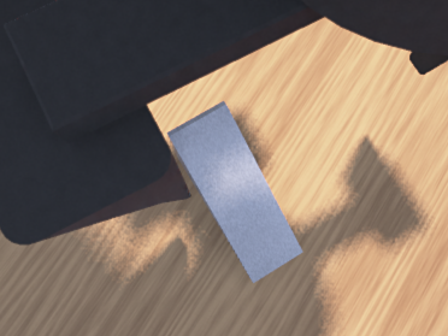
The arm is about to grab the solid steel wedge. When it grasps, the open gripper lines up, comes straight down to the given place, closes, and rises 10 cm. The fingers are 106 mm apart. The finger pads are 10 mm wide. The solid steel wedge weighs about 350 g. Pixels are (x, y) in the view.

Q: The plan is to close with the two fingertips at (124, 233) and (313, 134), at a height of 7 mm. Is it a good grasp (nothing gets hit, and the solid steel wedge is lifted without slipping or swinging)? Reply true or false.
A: true
